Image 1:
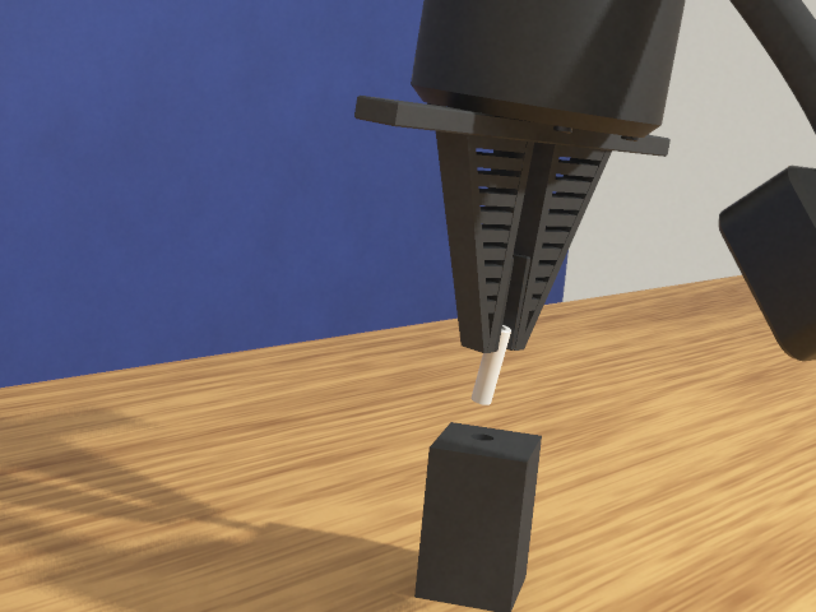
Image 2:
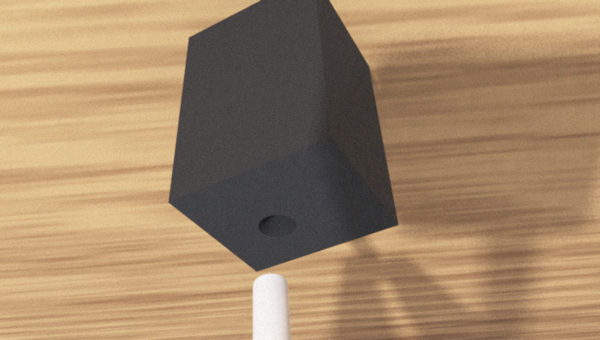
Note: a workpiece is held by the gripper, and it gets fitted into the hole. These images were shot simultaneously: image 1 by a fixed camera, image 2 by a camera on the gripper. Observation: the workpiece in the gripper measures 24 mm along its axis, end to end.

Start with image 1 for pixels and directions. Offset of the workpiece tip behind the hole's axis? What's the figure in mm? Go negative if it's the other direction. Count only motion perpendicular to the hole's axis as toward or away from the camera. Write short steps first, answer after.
Image 1: tip at (481, 400), hole at (482, 437)
Image 2: tip at (270, 285), hole at (277, 226)
Let g be the gap along the axis, d the offset away from image 1's camera, and s the offset to the right in image 1
s ≈ -1.5 mm
In image 1 it looks 10.9 mm out along the axis: 0.96 g + 0.26 d = 10.9
In image 2 it looks -1.5 mm across the axis (right is positive): -0.78 d - 0.62 s = -1.5
Solving: g = 10.5 mm, d = 3.1 mm
=> 3.1

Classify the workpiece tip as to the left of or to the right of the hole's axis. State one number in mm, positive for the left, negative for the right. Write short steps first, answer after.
Tip at (481, 400), hole at (482, 437)
Gap along the axis ≈ 10.4 mm
Pushed straight in, it lands at (477, 434)
Its miss has a component of 5.0 px to the left
Scale that way ≈ 3.36 px/mm
Offset = 5.0 / 3.36 = 1.5 mm
=> 1.5

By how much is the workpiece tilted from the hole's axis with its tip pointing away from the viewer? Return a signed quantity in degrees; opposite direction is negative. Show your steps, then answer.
If it were straight, the workpiece would be seen about 76° from end-on
It's seen about 69° from end-on
Its tail end leans 76 - 69 = 7° toward the viewer, so its tip points away from the viewer
=> 7

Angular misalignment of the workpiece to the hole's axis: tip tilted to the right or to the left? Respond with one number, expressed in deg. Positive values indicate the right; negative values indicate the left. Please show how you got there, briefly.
Tip at (481, 400)
10 mm back along its center line: (489, 370)
If it were straight, that would be at (484, 367)
The difference has a component of 5.2 px to the right
At about 3.38 px/mm, that's 5.2 / 3.38 = 1.5 mm
Its tail end leans asin(1.5 / 10) = 9° that way, so its tip points to the left
=> -9
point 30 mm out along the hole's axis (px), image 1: (492, 338)
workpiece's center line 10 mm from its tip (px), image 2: (271, 333)
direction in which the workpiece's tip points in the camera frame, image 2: [-0.07, -0.62, 0.78]
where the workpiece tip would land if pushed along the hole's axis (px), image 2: (269, 235)
